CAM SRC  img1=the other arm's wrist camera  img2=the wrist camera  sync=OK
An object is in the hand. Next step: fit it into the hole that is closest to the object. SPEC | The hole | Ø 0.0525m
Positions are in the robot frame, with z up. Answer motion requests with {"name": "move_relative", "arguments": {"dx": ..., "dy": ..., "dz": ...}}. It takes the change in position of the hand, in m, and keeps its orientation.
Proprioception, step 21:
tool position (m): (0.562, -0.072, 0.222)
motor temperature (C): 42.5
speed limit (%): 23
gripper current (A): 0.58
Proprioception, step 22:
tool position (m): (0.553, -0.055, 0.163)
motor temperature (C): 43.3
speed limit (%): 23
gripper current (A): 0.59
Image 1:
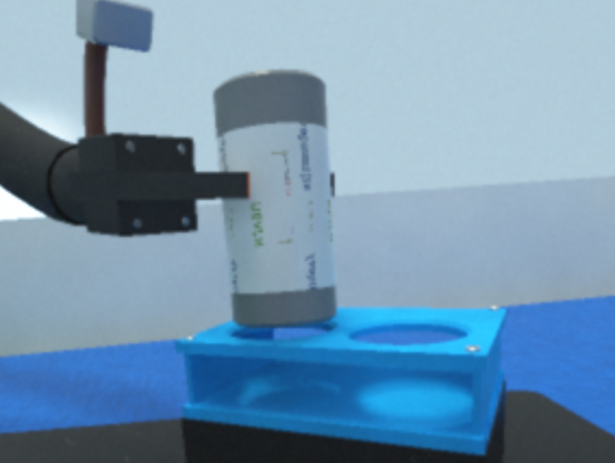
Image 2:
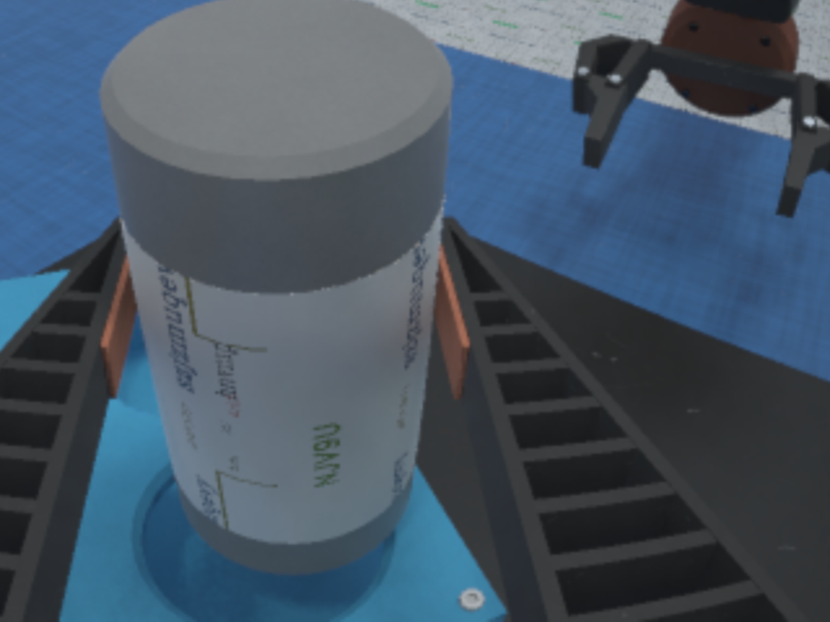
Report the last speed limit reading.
23%

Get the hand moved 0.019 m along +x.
{"name": "move_relative", "arguments": {"dx": 0.019, "dy": 0.000, "dz": 0.000}}

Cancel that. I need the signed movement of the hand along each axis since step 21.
(-0.009, 0.017, -0.059)
